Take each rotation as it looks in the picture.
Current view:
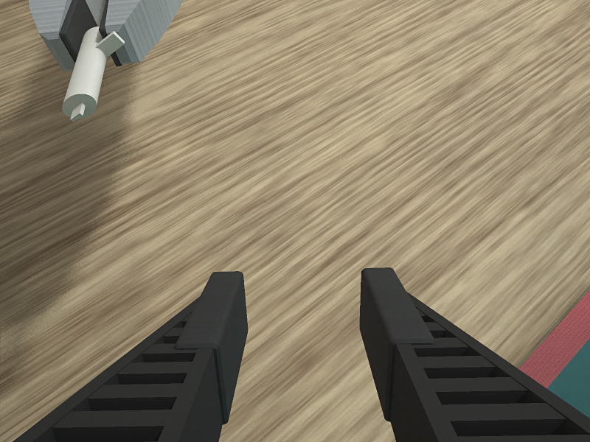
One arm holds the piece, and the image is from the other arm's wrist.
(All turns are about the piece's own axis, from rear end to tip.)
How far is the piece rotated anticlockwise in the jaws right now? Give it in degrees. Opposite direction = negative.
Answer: 27
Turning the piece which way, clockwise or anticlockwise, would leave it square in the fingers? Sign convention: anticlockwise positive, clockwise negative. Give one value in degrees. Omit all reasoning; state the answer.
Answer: -27
